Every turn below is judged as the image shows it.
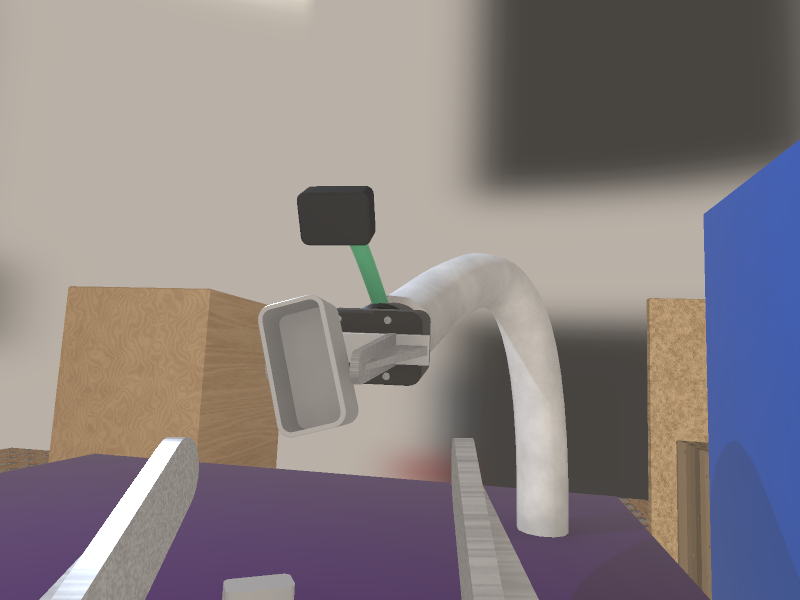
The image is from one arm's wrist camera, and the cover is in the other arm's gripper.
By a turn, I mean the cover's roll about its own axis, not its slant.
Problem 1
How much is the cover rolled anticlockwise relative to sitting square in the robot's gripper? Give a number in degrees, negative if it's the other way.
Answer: 16

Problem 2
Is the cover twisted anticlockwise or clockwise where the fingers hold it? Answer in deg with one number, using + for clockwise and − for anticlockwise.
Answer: -16

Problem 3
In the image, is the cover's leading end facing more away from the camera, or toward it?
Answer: Toward
